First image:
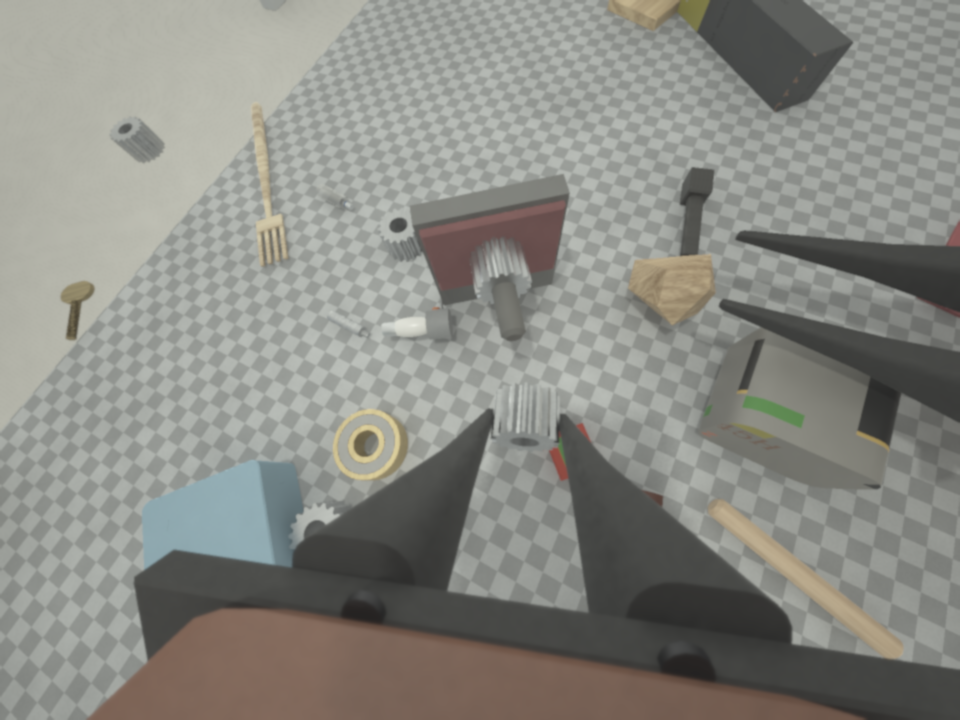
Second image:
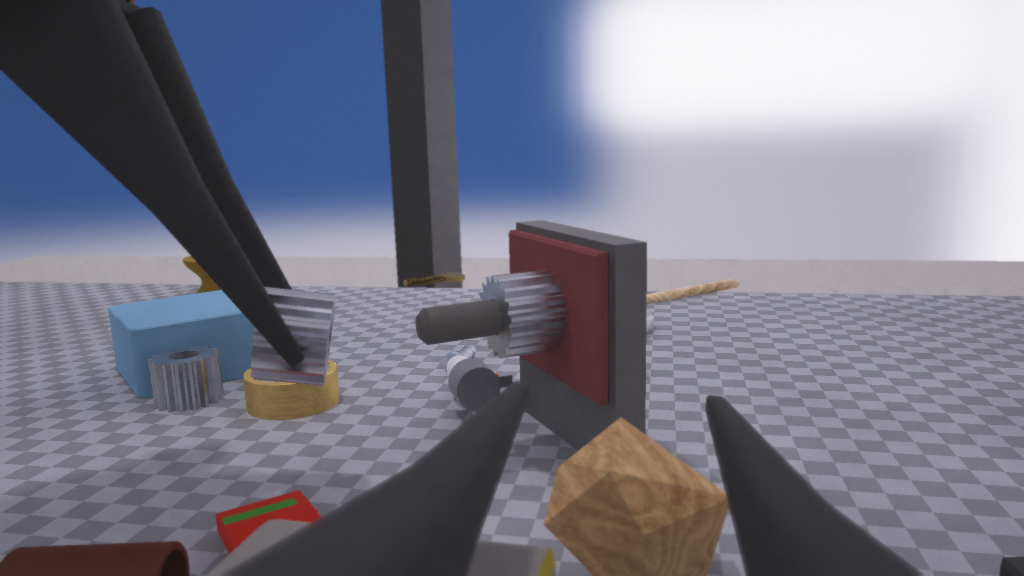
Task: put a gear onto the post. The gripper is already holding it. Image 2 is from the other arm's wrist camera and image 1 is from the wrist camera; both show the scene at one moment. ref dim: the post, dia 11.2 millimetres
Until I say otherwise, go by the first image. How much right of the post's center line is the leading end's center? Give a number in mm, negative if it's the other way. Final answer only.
0.0
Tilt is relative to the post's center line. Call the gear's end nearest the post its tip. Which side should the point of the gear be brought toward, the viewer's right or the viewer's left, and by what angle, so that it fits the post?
The viewer's left, 14°
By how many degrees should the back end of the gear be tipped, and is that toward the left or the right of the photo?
14°, toward the right.
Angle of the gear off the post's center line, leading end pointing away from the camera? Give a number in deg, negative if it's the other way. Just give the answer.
12
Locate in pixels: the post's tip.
(514, 337)
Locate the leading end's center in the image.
(526, 396)
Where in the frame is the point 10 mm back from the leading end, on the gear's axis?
(525, 419)
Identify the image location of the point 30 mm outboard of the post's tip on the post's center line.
(528, 405)
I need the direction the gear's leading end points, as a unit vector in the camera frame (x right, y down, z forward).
[0.12, -0.87, 0.48]
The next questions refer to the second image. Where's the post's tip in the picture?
(419, 327)
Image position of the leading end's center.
(329, 339)
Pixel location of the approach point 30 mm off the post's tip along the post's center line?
(316, 341)
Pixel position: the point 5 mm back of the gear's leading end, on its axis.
(311, 338)
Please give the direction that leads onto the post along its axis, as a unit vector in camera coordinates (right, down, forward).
[0.91, -0.11, 0.40]
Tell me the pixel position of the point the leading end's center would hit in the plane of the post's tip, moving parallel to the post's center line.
(419, 327)
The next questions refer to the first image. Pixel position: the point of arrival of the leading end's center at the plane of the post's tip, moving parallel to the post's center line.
(514, 337)
